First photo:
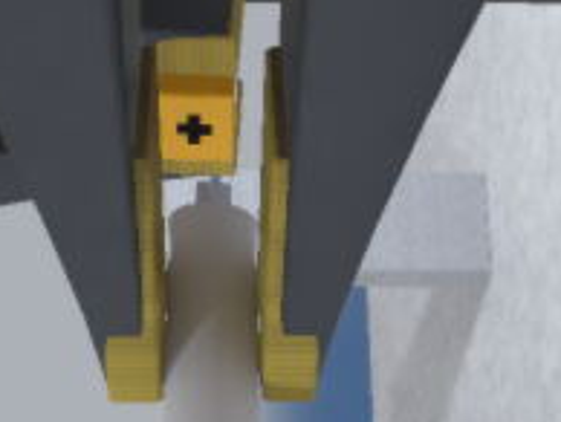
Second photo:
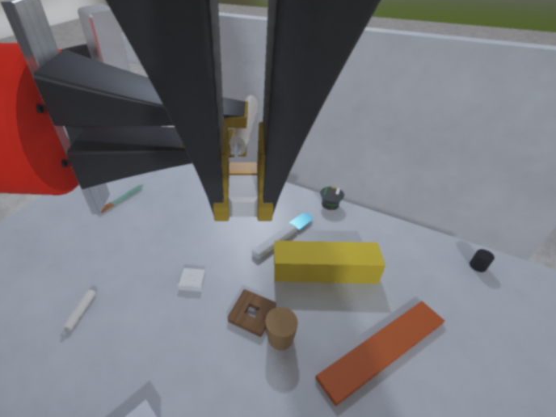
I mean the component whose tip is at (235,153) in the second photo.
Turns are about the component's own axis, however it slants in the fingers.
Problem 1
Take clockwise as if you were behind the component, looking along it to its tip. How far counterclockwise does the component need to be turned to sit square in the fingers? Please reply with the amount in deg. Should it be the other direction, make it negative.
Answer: 8
